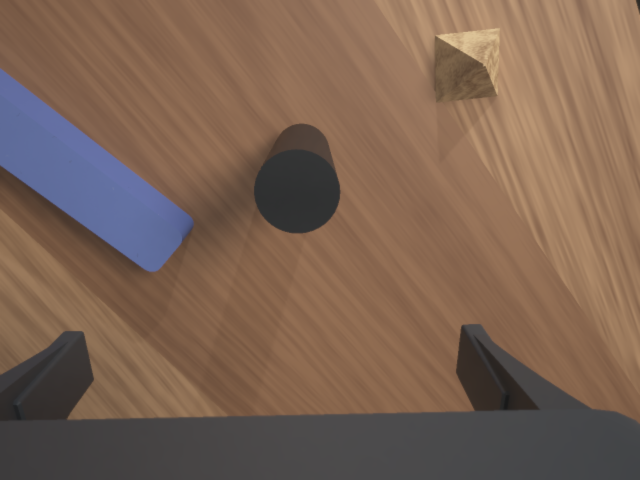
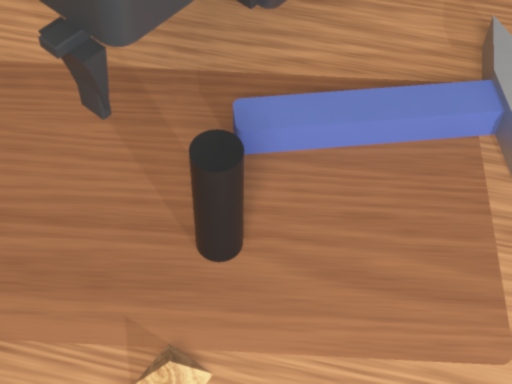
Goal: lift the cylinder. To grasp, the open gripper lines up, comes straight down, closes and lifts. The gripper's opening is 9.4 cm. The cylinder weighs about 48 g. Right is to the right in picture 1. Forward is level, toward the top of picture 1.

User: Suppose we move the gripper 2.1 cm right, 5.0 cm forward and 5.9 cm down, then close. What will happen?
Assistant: A finger catches its edge, and pushes it aside.
